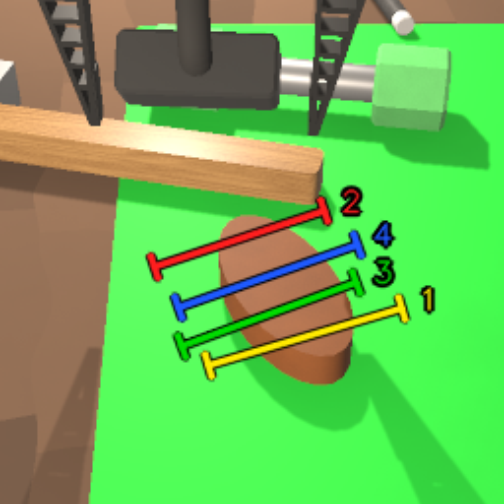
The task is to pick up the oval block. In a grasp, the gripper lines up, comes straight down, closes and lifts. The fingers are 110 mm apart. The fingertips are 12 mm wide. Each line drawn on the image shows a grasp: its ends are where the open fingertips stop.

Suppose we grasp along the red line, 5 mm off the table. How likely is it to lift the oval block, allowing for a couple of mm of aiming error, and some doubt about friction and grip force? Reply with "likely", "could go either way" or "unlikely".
unlikely
